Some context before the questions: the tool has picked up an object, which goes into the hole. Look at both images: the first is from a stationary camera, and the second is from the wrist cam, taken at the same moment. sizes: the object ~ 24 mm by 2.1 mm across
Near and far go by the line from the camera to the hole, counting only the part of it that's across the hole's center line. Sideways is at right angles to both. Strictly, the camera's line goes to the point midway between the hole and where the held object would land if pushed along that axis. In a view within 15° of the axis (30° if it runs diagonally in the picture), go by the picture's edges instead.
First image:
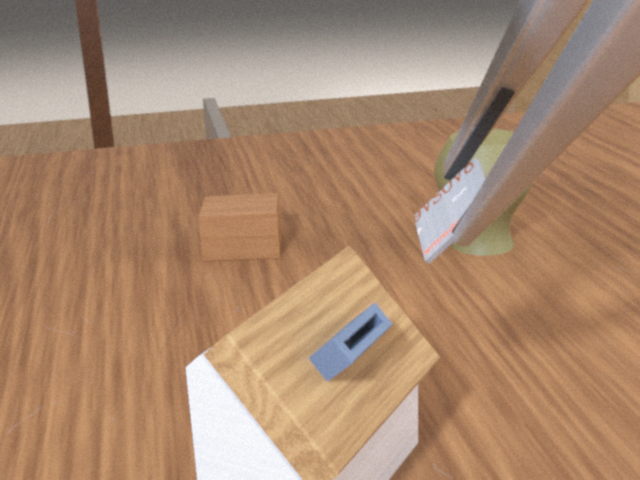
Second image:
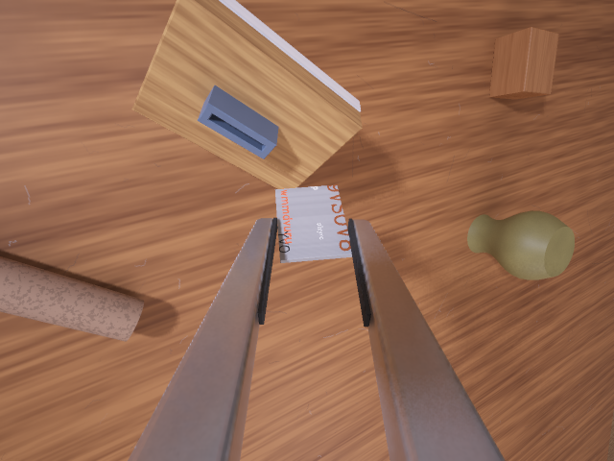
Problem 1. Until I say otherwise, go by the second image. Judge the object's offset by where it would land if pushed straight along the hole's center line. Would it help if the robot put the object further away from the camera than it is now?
No
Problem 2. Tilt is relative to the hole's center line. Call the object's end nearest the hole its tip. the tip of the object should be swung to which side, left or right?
right
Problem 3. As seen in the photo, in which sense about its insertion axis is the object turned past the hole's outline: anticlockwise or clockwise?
anticlockwise
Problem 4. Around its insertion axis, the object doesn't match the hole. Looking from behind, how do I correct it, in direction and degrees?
Clockwise by 38°
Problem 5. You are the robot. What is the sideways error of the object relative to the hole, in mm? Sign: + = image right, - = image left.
+29.6 mm
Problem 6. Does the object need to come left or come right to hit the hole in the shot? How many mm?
Left, 29.6 mm
